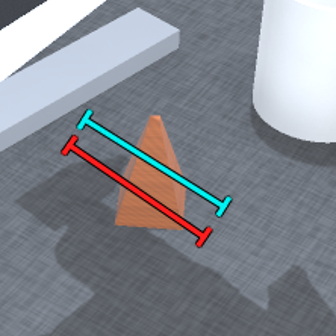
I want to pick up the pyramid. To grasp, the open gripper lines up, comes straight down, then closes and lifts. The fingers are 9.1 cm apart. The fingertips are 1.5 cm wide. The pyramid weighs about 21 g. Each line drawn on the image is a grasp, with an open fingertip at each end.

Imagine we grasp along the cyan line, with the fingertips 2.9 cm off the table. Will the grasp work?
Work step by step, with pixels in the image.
Open fingertips: [84, 119] and [223, 206]
Way in: clear.
The fingers overlap it by 2.5 cm from their tips.
Width at the pads: 2.4 cm
Once gripped, the pads press on it about 20° from head-on.
Weight: about 21 g
Center of mass: [152, 180], 0.1 cm horizontally from the middle of where it's gripped
The pads can hold that.
Answer: Yes.
